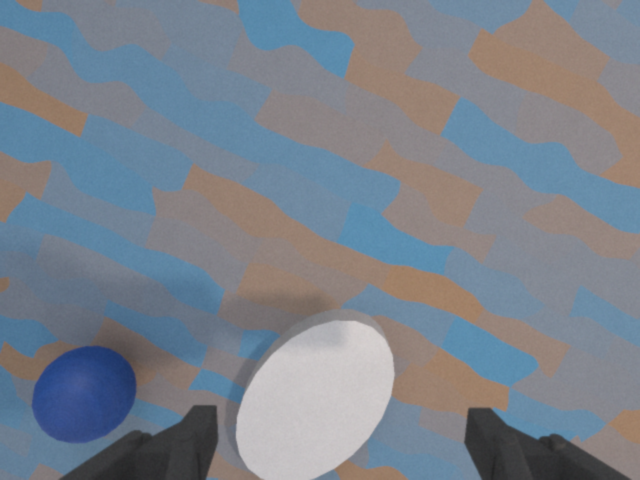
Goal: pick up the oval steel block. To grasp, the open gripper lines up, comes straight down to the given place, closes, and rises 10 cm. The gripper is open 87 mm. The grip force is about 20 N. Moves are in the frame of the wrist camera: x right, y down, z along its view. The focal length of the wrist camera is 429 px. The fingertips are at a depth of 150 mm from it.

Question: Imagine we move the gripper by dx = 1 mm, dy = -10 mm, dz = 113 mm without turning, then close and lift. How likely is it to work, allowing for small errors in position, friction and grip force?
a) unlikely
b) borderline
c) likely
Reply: a

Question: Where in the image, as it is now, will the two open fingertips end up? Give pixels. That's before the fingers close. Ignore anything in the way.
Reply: (263, 328) and (405, 329)

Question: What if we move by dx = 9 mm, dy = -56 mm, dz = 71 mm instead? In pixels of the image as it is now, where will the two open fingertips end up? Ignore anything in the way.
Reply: (267, 255) and (436, 257)

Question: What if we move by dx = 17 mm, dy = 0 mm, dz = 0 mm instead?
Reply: (265, 423) and (513, 426)

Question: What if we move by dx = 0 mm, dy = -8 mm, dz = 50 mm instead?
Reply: (243, 360) and (429, 362)

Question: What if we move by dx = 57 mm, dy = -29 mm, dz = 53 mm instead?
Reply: (365, 315) and (549, 317)
